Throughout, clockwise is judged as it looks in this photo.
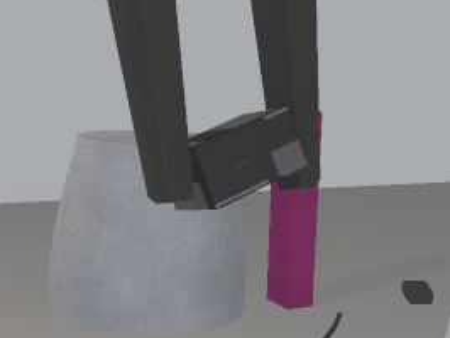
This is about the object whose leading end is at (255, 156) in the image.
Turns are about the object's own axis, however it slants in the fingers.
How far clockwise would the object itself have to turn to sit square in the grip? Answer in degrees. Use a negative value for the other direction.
17

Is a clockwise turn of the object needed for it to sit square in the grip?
yes
